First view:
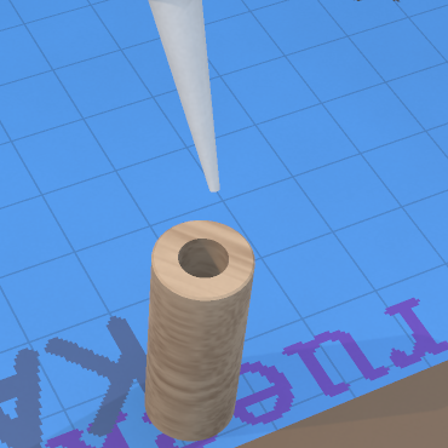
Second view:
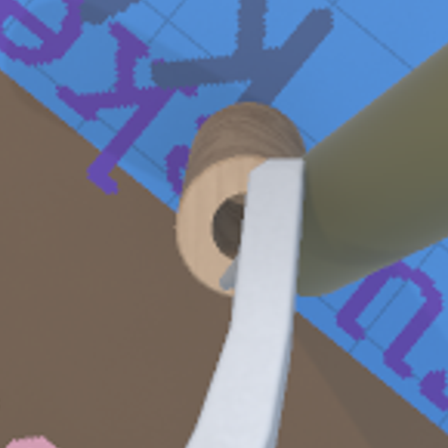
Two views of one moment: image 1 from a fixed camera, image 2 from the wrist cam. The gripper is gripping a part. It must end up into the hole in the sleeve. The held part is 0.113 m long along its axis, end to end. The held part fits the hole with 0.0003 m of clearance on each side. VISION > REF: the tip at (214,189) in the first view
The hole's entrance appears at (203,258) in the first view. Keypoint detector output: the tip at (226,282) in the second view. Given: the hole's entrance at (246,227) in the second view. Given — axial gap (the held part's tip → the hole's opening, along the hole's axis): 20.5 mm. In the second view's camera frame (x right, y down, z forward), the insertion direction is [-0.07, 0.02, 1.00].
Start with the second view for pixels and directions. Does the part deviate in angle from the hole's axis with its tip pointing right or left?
Left

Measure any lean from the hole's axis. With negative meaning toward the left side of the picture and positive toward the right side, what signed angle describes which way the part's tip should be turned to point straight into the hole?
+14°

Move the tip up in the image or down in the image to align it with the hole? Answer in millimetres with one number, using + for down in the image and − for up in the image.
-2

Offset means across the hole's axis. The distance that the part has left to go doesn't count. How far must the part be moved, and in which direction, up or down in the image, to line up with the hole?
2 mm up
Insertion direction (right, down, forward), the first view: [-0.05, 0.63, 0.78]

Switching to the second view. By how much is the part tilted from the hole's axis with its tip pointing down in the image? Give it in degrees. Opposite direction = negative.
21

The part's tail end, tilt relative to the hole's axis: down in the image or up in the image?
Up
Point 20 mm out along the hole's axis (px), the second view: (245,267)
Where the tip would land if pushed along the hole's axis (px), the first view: (206,270)
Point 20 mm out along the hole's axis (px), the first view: (210,179)
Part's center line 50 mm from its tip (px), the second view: (353,203)
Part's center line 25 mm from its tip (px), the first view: (184,43)
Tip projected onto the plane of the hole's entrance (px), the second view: (229,240)

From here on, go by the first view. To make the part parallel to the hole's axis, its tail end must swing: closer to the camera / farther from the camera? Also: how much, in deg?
Closer, 21°
